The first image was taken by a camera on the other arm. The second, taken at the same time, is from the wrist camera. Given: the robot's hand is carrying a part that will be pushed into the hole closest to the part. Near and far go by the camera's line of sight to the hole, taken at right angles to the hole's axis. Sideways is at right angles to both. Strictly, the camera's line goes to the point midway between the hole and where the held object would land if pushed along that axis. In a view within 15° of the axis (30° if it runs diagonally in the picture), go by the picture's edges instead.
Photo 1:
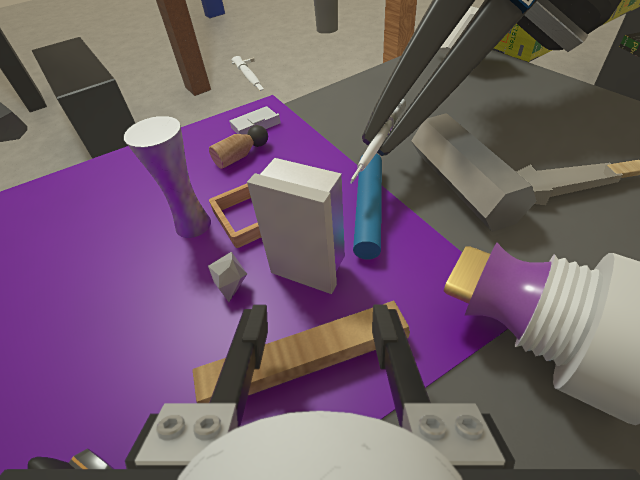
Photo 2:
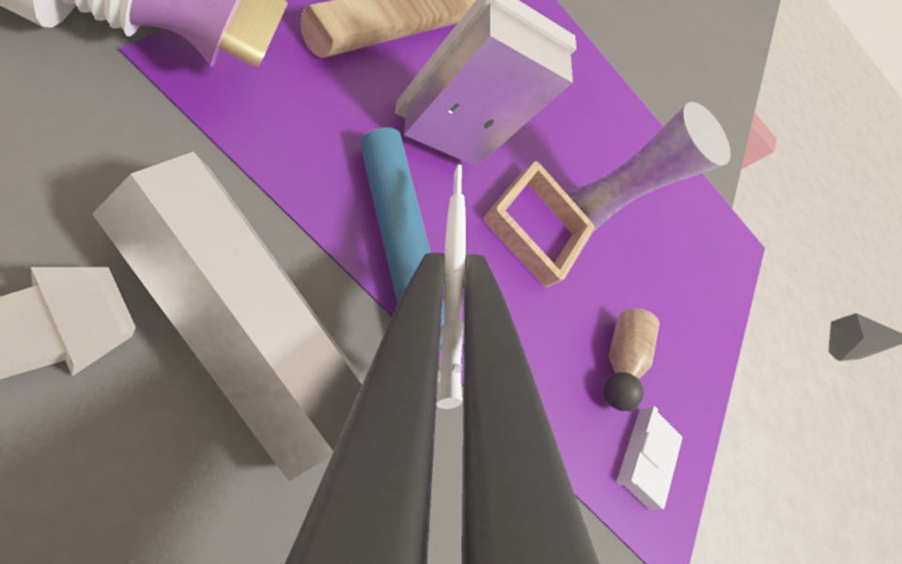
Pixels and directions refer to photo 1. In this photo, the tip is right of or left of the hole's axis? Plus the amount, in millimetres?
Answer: Left, 1.5 mm
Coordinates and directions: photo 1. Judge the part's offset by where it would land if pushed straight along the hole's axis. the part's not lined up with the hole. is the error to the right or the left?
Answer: to the left
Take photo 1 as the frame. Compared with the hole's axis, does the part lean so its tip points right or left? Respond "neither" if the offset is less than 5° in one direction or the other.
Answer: neither
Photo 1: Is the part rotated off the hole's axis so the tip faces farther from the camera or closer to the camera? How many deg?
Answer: Farther, 2.6°
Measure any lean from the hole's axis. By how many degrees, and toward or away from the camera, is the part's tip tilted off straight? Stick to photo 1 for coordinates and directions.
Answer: 2.6 degrees, away from the camera.
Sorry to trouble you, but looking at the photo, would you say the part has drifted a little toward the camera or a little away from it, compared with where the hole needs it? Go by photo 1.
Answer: toward
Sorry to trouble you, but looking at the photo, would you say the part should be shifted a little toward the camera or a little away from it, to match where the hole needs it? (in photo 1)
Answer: away
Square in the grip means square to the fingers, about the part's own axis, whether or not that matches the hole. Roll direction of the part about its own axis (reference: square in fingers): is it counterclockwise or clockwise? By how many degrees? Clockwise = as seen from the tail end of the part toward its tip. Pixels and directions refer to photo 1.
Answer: Hard to tell from this view: somewhere between 39.0° clockwise and 10.0° clockwise. A closer look or another angle would help.
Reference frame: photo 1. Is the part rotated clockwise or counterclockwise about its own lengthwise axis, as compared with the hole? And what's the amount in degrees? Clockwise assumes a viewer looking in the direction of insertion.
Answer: Hard to tell from this view: probably between 1.0° counterclockwise and 29.0° counterclockwise. A closer look or another angle would help.
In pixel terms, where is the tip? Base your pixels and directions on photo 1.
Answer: [351, 181]
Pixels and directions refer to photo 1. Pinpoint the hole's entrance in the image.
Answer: [329, 222]
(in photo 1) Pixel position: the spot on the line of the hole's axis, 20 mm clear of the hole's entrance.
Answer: [345, 195]
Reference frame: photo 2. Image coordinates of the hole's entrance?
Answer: [454, 108]
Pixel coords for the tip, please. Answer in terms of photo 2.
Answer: [458, 168]
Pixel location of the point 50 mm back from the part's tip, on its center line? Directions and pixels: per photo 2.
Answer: [452, 316]
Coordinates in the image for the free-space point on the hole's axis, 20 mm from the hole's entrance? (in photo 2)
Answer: [452, 156]
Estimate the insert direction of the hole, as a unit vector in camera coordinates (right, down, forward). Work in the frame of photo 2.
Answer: [0.03, -0.90, 0.43]
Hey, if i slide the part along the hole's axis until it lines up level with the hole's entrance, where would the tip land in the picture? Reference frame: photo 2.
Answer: [460, 100]
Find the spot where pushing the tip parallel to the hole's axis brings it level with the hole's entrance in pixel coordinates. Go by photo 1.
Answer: [329, 216]
